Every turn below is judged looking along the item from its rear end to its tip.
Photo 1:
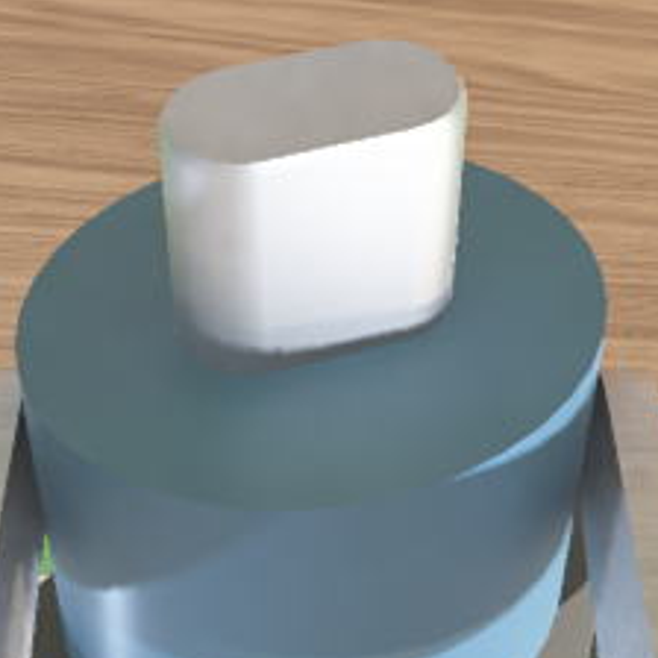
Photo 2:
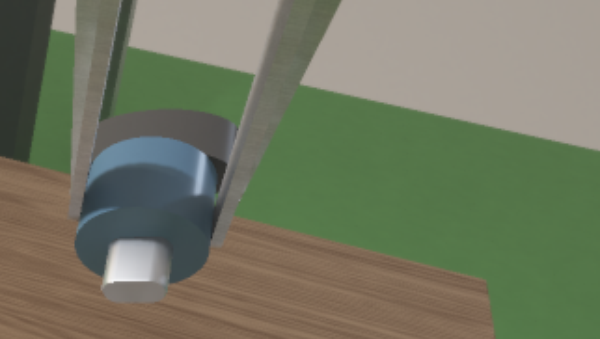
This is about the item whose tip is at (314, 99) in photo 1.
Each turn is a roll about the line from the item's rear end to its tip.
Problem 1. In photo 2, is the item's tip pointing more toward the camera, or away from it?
Toward

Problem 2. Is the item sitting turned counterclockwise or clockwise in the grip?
Clockwise

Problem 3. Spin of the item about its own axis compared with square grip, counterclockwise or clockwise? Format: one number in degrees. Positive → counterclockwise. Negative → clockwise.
-18.2
